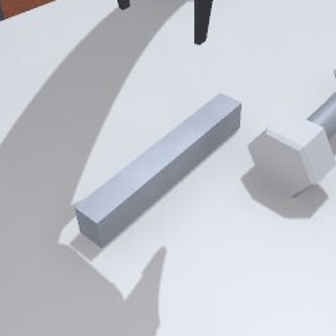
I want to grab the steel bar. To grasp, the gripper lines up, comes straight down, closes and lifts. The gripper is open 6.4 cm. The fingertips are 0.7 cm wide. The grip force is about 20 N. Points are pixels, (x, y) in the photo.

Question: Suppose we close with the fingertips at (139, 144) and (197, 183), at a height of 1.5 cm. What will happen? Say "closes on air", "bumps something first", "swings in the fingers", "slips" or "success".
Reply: success
